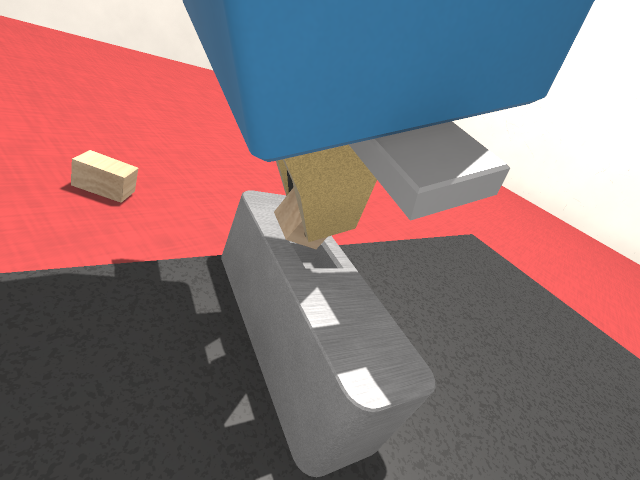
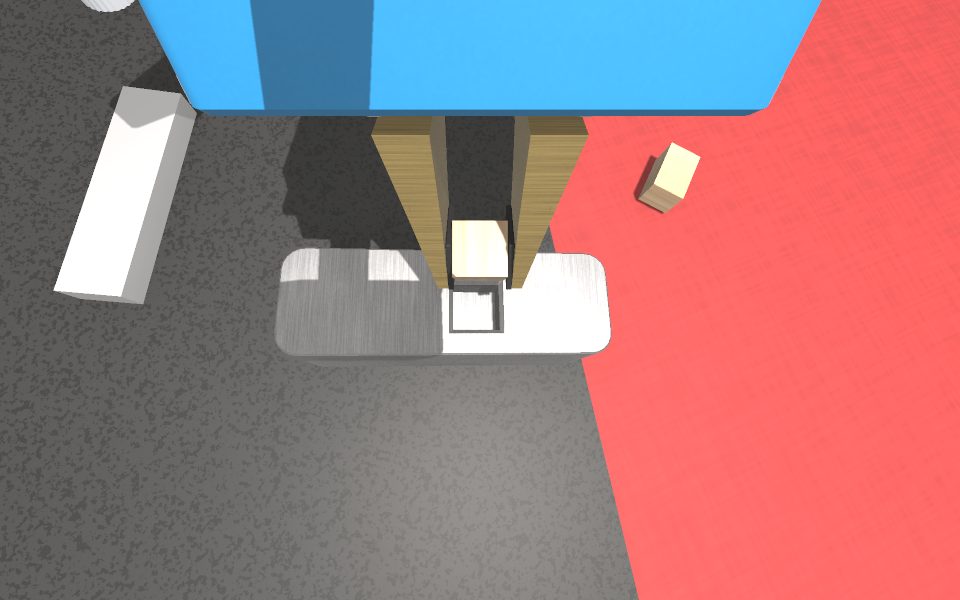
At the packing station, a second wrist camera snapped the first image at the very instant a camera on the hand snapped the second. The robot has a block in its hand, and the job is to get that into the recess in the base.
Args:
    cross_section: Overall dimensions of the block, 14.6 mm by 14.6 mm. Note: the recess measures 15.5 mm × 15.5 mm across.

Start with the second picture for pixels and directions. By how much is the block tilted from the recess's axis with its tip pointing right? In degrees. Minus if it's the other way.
1
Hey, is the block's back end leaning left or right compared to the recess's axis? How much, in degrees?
Left, 1°
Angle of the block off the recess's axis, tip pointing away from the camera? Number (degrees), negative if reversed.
16
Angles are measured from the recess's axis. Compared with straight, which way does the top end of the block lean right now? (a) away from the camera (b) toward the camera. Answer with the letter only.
b
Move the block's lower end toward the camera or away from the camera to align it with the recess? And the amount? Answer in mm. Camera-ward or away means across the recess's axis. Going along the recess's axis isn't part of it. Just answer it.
Toward, 12.8 mm
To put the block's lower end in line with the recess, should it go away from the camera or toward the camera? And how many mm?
Toward, 12.8 mm
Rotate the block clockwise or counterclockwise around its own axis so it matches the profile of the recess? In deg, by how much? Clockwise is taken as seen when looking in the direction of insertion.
0°
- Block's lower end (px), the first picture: [294, 231]
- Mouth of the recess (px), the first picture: [315, 253]
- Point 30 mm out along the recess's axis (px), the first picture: [347, 188]
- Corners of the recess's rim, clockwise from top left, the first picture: [291, 240], [322, 242], [339, 266], [307, 265]
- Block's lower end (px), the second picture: [480, 257]
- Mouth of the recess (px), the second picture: [476, 306]
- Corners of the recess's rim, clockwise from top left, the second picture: [453, 283], [499, 284], [500, 329], [453, 329]
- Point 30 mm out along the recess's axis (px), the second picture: [488, 280]
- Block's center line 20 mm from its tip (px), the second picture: [480, 250]
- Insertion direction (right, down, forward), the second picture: [-0.11, 0.24, 0.96]
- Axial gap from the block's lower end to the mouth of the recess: 9.7 mm
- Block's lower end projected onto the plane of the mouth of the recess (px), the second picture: [476, 267]
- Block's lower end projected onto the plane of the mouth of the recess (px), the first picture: [285, 251]
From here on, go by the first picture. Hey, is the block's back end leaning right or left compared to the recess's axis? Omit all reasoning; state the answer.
Right
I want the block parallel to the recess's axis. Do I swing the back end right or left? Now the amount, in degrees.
Left, 15°
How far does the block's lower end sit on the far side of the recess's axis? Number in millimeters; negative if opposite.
-8.1
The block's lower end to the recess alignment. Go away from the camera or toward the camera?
Away
